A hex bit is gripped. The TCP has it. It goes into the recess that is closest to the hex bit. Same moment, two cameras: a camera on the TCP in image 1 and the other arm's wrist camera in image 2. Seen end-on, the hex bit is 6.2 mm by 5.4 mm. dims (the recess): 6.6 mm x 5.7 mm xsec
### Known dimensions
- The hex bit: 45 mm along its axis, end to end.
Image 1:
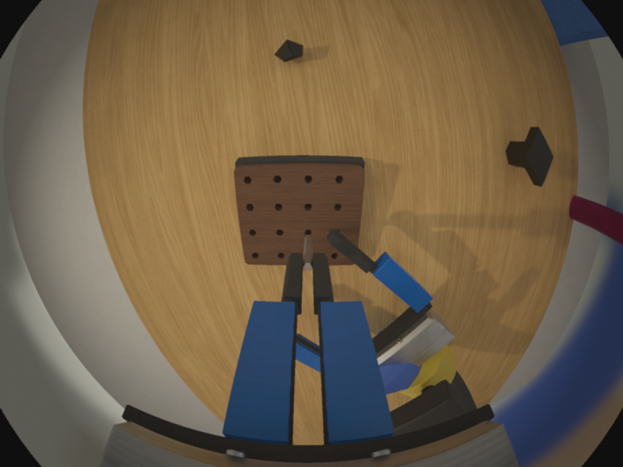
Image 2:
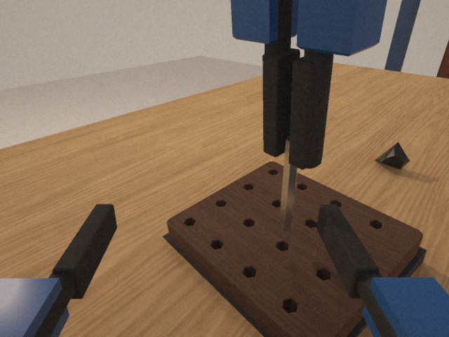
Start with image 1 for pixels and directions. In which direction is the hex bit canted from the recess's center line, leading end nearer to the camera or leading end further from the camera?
further

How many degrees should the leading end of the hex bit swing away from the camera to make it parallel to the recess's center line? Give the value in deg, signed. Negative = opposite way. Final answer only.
-5

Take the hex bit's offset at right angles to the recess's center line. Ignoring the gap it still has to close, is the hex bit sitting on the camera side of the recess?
Yes

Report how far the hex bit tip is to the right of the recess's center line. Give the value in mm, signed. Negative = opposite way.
0.3
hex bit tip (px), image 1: (308, 238)
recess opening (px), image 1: (308, 233)
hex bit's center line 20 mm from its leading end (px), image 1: (308, 249)
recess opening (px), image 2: (282, 245)
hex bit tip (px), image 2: (285, 228)
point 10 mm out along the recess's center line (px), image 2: (283, 230)
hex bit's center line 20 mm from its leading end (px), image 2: (288, 192)
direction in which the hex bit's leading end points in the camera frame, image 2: [0.03, 0.86, 0.51]
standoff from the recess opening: 10.9 mm
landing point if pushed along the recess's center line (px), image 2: (284, 244)
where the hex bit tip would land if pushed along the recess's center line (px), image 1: (308, 231)
